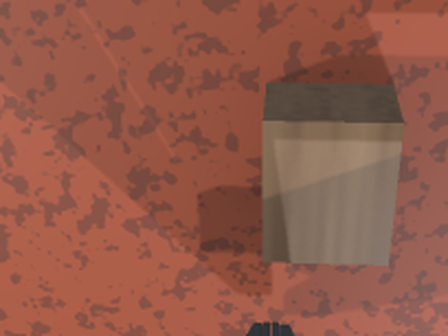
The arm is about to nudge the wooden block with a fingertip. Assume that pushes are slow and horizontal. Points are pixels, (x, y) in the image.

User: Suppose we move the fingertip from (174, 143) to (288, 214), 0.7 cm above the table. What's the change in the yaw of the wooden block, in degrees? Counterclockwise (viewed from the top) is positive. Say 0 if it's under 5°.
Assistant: 30
